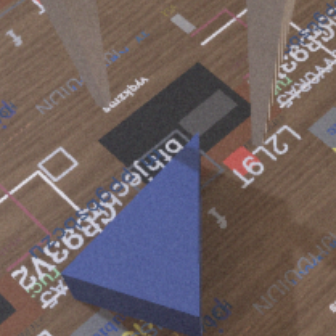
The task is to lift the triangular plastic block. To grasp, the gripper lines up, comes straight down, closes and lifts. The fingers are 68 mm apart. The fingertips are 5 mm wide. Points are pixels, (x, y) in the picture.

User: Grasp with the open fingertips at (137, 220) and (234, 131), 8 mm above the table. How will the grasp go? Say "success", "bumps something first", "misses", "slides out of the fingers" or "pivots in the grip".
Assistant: bumps something first
